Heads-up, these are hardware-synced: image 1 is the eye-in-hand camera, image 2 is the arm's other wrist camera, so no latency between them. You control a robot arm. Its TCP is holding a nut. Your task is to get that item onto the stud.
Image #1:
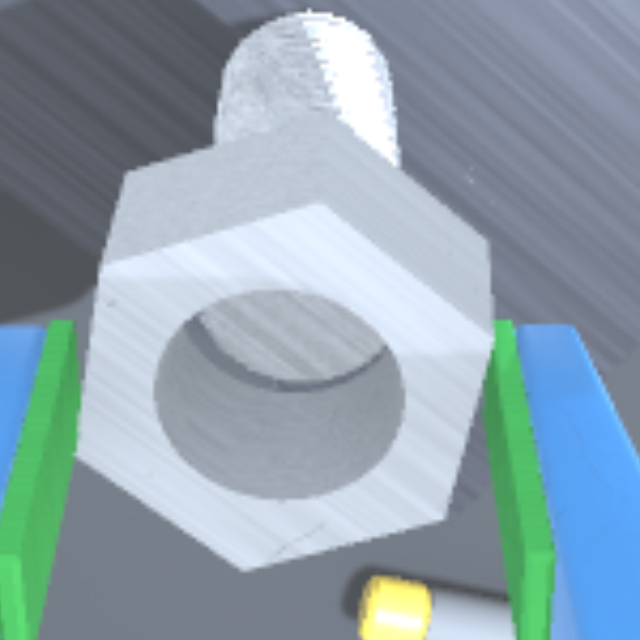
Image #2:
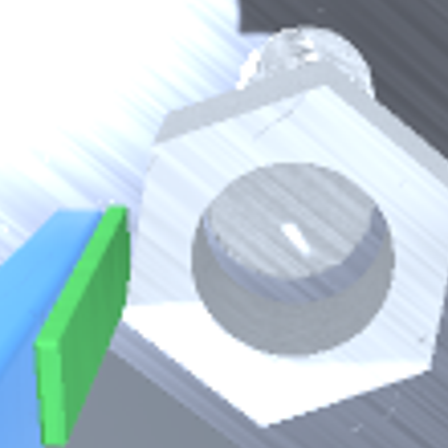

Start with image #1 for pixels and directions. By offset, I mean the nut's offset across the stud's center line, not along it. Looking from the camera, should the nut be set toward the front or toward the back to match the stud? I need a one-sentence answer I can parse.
It should be set toward the back.
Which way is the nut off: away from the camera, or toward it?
toward
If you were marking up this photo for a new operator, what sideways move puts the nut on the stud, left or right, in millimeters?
Right, 1.0 mm
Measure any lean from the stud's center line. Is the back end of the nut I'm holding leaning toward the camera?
No.
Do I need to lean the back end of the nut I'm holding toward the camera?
Yes.
